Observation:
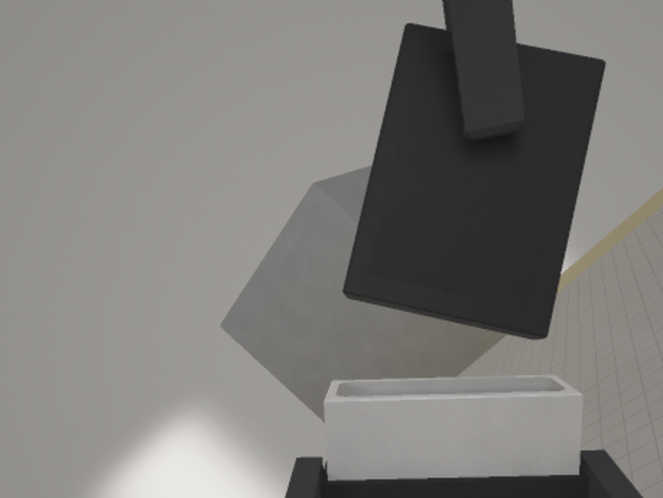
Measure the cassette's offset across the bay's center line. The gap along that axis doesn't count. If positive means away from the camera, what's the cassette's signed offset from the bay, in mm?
+7.6 mm
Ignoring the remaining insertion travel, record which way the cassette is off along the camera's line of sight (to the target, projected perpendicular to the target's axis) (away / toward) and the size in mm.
Away, 7.6 mm
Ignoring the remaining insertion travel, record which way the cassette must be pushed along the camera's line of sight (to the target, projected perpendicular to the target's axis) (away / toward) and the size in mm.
Toward, 7.6 mm
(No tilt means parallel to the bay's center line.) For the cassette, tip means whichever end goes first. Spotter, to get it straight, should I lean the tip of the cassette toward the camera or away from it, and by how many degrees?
Away from the camera, 15°
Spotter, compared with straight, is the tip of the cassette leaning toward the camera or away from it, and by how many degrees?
Toward the camera, 15°
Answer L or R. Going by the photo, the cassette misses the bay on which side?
L
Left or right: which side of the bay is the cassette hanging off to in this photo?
left
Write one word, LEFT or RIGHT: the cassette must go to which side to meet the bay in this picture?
RIGHT
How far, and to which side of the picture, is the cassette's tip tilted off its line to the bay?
13° to the left
